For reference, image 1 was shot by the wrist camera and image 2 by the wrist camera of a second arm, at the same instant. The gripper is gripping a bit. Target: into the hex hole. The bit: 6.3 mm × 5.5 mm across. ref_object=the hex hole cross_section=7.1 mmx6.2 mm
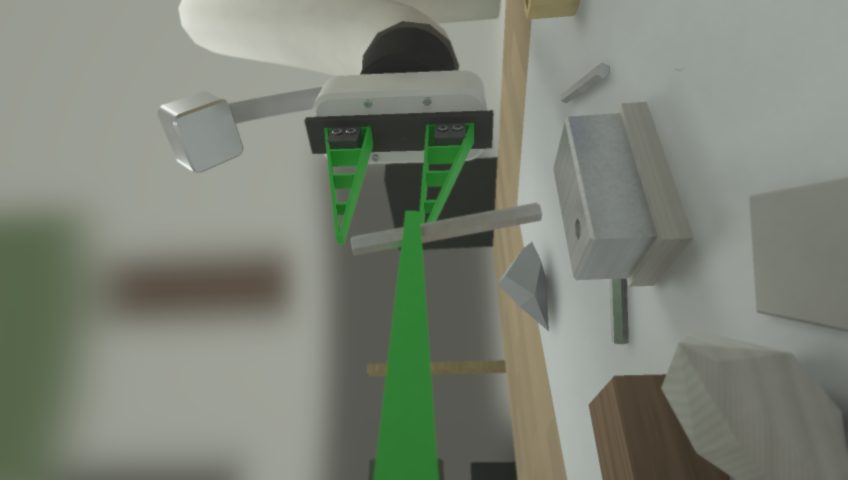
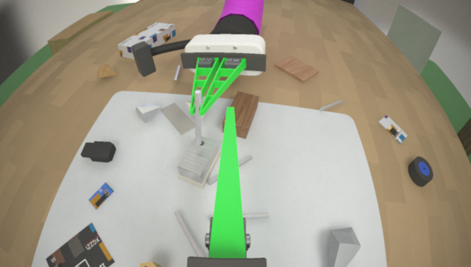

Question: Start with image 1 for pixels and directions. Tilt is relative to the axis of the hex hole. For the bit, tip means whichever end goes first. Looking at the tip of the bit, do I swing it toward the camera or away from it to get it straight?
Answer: Toward
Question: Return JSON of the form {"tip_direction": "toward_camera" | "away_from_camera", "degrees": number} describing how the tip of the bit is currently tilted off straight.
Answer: {"tip_direction": "away_from_camera", "degrees": 5}
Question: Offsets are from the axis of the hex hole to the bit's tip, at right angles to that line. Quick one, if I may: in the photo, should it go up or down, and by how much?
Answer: Down, 6.1 mm
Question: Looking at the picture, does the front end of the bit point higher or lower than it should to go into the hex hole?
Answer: higher
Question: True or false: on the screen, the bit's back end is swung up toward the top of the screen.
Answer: False
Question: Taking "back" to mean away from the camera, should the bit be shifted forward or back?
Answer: forward
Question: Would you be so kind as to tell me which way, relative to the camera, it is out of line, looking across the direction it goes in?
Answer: Away from the camera
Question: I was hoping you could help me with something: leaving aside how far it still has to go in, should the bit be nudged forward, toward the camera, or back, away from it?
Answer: forward
